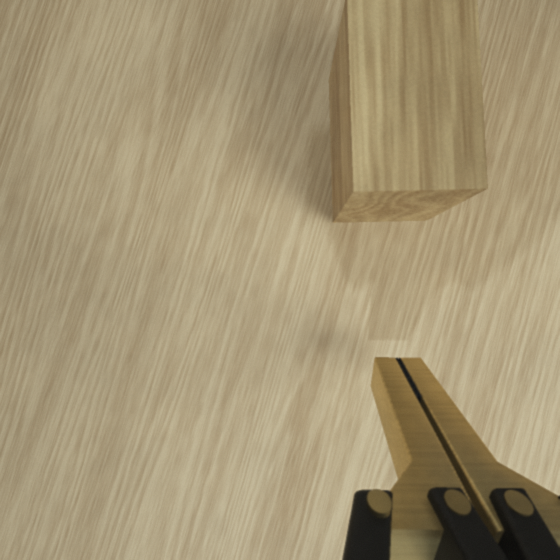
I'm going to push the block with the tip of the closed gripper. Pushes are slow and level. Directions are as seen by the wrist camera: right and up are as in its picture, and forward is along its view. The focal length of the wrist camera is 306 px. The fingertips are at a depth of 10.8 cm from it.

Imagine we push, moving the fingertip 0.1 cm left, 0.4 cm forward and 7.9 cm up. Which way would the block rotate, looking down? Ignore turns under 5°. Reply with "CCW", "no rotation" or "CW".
no rotation

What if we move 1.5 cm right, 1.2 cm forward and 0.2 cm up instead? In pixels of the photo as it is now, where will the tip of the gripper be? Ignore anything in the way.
(422, 356)

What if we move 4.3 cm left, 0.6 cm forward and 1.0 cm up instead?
(273, 340)
